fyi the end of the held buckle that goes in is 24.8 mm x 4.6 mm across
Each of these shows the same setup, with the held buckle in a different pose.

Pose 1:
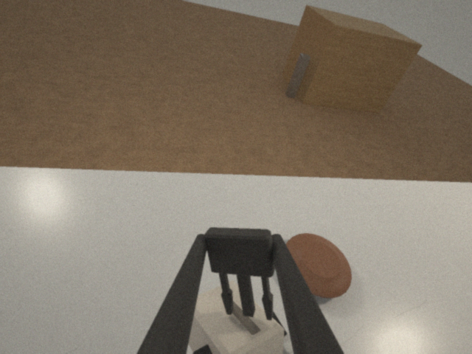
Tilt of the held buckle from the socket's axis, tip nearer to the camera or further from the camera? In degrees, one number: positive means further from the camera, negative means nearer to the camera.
+4
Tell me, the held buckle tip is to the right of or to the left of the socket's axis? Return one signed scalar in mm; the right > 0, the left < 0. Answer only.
+4.2
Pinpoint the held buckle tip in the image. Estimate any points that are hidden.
(249,313)

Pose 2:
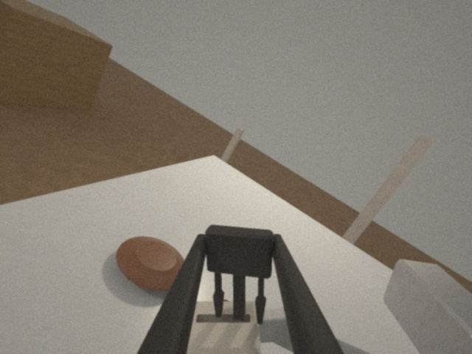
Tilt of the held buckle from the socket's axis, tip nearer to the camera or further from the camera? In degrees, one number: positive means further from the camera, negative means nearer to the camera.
0
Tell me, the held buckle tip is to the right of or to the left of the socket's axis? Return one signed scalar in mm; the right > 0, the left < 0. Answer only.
+7.6
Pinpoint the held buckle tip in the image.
(239,317)

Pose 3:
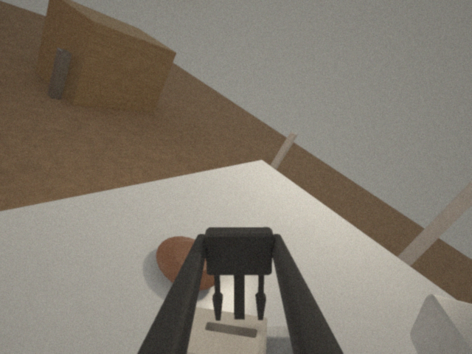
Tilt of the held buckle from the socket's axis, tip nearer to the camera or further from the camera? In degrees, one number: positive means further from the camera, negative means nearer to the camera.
+1
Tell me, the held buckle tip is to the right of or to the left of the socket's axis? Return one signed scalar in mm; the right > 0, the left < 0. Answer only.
+4.1
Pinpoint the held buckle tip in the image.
(239,316)

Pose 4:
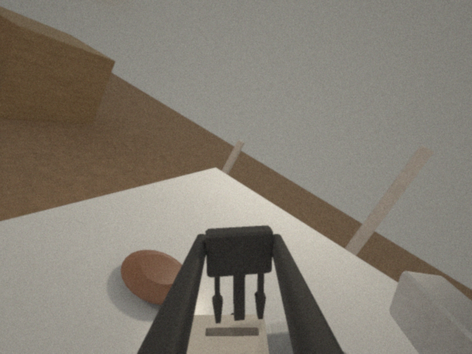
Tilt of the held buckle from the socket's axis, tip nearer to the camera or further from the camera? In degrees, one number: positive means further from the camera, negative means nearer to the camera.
+2
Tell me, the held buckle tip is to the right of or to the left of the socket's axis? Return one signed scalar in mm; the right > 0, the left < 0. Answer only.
+3.4
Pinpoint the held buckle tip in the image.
(239,317)

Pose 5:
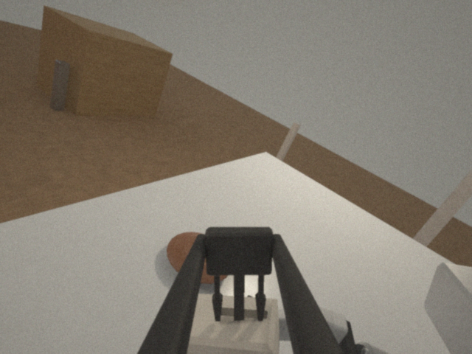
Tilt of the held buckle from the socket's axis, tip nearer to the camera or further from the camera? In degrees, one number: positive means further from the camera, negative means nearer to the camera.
0
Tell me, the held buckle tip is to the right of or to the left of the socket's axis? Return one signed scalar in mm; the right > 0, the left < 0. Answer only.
-1.4
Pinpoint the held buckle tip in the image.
(238,317)

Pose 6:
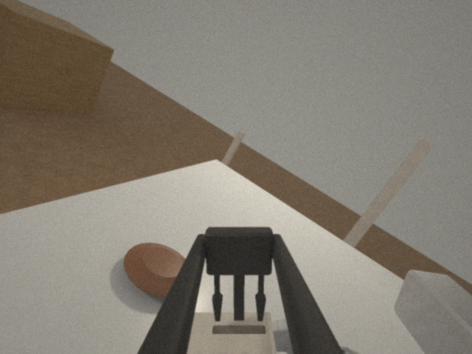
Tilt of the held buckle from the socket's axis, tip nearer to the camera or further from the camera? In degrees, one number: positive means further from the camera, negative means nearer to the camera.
0
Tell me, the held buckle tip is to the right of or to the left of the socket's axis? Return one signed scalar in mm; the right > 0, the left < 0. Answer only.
0.0
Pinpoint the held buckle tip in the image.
(238,317)

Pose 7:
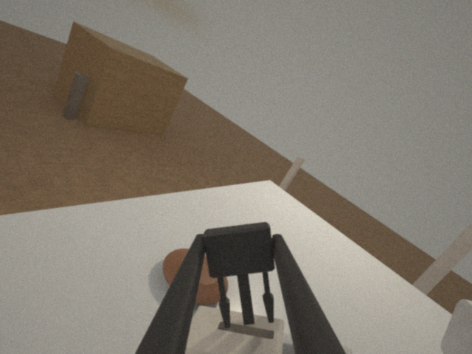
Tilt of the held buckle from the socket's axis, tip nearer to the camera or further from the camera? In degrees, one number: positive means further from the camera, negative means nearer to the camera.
-1
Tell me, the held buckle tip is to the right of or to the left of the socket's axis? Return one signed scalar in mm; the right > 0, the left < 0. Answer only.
+1.5
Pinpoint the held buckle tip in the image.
(249,322)

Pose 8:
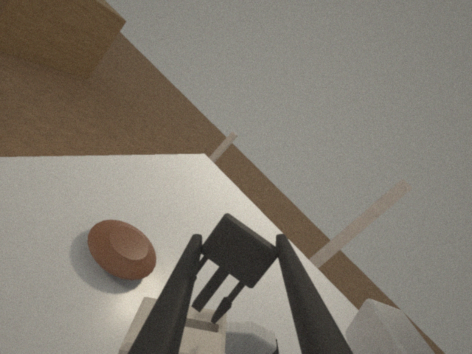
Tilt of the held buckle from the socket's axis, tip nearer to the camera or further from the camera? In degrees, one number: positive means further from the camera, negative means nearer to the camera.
-1
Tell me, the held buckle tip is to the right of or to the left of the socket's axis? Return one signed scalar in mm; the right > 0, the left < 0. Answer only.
0.0
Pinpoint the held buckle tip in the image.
(196,307)
